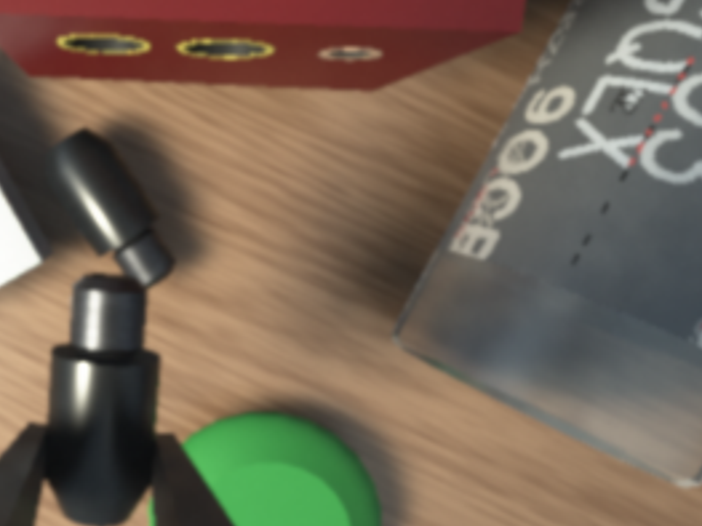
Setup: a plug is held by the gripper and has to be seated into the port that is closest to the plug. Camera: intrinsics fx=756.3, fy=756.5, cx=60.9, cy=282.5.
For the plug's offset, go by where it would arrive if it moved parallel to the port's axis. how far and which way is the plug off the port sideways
3.8 mm right
